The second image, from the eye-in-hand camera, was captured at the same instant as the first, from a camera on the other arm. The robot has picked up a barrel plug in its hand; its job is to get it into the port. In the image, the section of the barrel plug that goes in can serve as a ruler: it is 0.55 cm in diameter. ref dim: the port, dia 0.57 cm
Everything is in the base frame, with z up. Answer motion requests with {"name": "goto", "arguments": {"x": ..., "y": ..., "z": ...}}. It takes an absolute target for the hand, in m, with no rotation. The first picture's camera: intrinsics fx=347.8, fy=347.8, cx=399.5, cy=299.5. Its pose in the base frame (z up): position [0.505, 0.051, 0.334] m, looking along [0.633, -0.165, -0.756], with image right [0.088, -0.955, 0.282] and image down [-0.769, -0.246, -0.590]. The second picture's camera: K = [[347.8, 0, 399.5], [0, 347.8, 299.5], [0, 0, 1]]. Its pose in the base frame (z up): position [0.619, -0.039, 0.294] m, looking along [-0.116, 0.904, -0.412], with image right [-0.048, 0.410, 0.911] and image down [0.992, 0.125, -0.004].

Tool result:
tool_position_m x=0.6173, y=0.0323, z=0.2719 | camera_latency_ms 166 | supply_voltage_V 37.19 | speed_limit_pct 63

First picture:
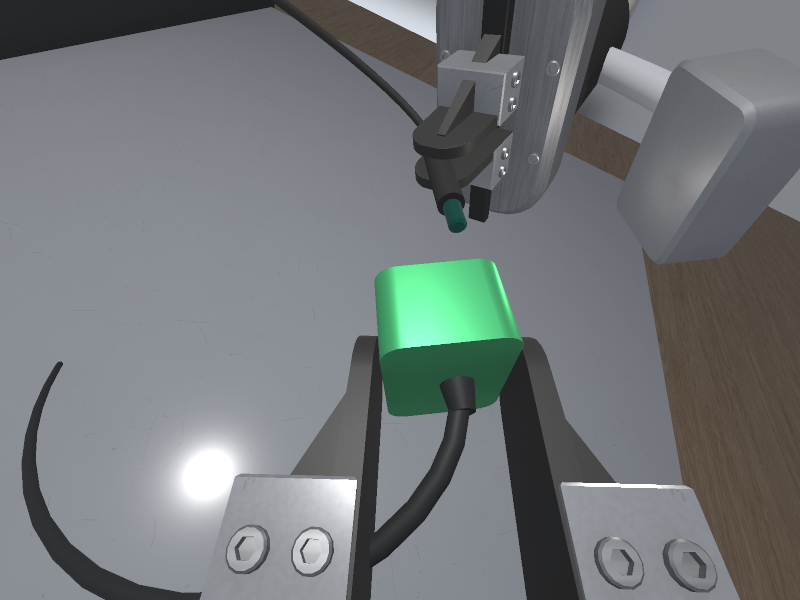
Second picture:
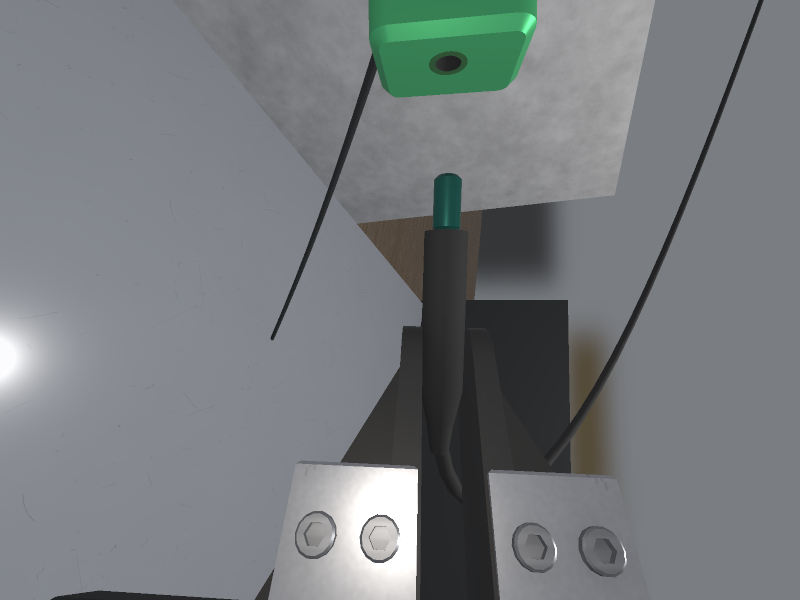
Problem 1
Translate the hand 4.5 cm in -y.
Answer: {"name": "goto", "arguments": {"x": 0.6173, "y": -0.0127, "z": 0.2719}}
